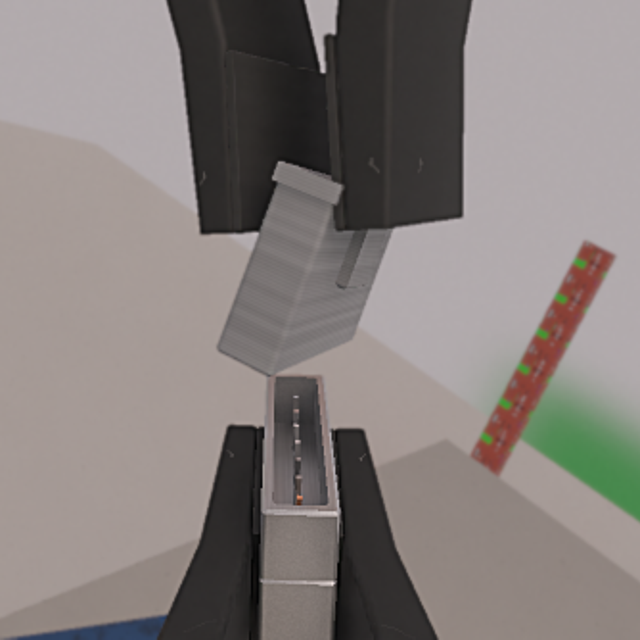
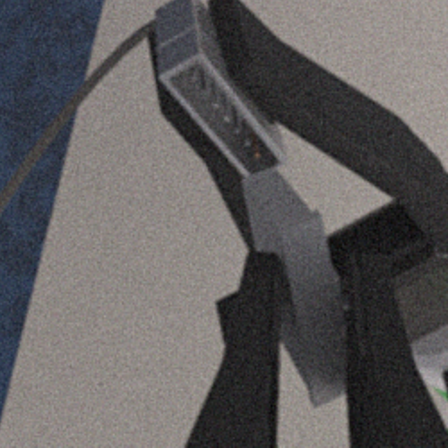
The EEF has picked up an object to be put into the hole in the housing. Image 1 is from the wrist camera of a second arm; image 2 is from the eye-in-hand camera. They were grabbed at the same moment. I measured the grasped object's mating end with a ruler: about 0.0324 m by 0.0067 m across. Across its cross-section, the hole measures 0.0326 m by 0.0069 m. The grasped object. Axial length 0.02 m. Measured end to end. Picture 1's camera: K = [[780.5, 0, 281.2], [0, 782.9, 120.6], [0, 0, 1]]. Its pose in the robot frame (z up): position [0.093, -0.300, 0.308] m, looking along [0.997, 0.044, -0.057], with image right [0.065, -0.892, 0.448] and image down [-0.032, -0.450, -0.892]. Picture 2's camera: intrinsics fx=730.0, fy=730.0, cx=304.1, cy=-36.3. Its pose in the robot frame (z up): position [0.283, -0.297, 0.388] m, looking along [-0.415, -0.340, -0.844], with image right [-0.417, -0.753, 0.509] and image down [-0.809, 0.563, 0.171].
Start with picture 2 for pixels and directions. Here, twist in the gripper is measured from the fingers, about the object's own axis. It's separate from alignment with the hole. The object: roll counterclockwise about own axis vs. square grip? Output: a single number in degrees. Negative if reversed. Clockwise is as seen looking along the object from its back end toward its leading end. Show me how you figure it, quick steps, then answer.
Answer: Across its leading end, its midline runs from (256, 255) to (289, 241)
Square in the fingers, that would run from (256, 251) to (290, 244)
So it's rolled about 12° counterclockwise
=> 12
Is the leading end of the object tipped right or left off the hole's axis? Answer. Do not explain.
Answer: Left
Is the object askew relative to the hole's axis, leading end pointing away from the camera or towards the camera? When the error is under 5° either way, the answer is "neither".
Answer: Away
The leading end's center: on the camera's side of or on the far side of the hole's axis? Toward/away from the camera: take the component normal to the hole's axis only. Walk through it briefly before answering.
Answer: Picture 2: leading end at (273, 248), hole at (227, 123)
Picture 1: leading end at (293, 345), hole at (297, 431)
Let g be the gap along the axis, d the offset away from picture 2's camera, and s the offset to the right in picture 2
s ≈ 4.2 mm
In picture 2 it looks 24.0 mm out along the axis: 0.67 g + 0.74 d - 0.02 s = 24.0
In picture 1 it looks 9.6 mm out along the axis: 0.86 g - 0.48 d - 0.17 s = 9.6
Solving: g = 20.0 mm, d = 14.4 mm
=> Far side
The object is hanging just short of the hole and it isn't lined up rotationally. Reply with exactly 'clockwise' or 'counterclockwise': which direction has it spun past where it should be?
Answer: clockwise
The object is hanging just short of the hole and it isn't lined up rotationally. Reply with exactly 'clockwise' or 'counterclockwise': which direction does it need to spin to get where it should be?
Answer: counterclockwise
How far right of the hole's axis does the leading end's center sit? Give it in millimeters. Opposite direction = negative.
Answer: 4.2
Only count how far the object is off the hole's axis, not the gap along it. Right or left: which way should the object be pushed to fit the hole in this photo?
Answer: It should be pushed to the left.
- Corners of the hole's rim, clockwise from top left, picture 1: (274, 376), (316, 377), (329, 506), (272, 504)
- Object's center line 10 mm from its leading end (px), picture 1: (322, 266)
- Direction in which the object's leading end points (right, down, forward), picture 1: [-0.35, 0.94, -0.02]
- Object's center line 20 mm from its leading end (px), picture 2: (317, 313)
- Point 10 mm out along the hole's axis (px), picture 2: (233, 159)
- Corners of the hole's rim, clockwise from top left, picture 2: (167, 79), (199, 61), (281, 162), (253, 178)
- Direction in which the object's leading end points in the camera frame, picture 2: [-0.39, -0.17, 0.90]
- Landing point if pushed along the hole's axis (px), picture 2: (257, 170)
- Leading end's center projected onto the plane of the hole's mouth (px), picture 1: (287, 497)
